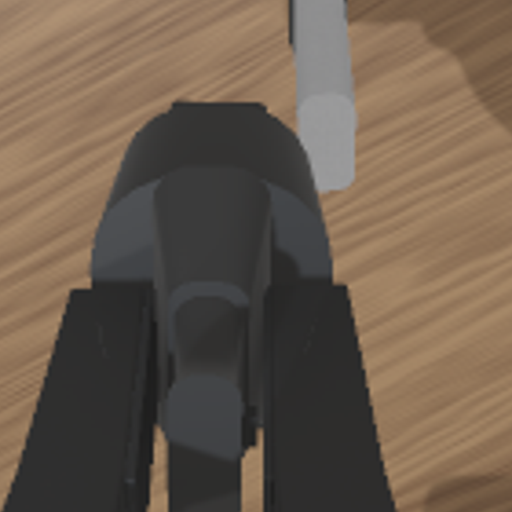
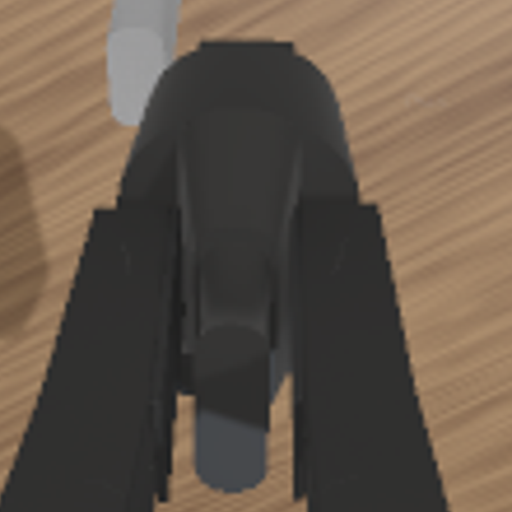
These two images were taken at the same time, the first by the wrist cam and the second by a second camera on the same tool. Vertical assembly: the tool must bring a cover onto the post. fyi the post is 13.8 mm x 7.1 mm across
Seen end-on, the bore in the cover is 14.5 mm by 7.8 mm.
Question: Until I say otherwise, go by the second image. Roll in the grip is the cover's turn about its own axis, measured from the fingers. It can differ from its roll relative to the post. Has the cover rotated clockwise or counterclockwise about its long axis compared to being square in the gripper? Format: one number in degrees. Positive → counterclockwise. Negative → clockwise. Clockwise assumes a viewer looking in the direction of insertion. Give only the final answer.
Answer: -2
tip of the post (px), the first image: (327, 143)
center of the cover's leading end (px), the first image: (218, 167)
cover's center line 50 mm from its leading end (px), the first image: (205, 424)
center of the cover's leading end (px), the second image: (245, 105)
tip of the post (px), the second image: (137, 78)
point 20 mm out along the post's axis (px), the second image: (123, 165)
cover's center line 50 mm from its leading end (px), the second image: (233, 373)
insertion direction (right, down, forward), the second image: [0.01, -0.48, 0.88]
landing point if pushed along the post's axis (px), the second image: (246, 79)
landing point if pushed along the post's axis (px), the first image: (219, 141)
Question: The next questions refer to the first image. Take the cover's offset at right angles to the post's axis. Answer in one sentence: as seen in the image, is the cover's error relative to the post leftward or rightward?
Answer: Its error is leftward.
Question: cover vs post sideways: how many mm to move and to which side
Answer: 13.5 mm, right
